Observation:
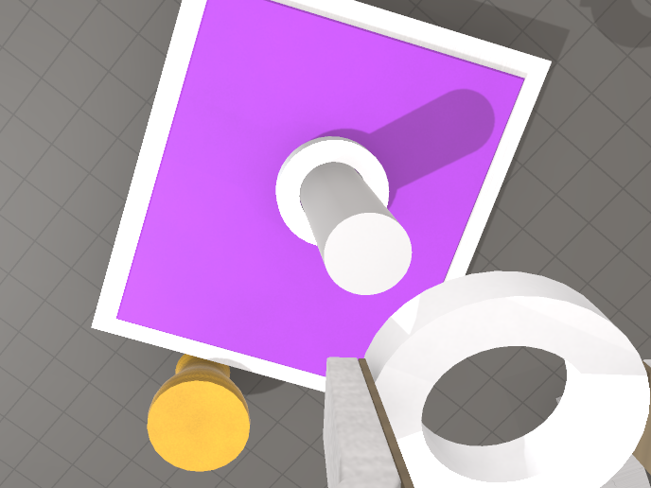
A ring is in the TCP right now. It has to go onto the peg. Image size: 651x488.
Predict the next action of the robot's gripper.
Swing the ring's rear end 6° up in the image, pivoting on its leading end. Move the ring 3.5 mm left and 6.0 mm down in the image. Then guide it straight on.
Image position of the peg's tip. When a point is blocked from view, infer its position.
[367, 254]
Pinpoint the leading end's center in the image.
[486, 383]
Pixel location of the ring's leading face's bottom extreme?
[471, 484]
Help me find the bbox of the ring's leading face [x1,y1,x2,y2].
[358, 270, 619, 483]
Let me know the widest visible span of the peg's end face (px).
88 px
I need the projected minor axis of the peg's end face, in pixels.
81 px
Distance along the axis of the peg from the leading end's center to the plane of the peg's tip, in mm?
66.2 mm
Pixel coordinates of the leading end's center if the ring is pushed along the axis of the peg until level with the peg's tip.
[381, 233]
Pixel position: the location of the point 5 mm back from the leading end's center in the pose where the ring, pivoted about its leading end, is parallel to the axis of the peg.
[501, 404]
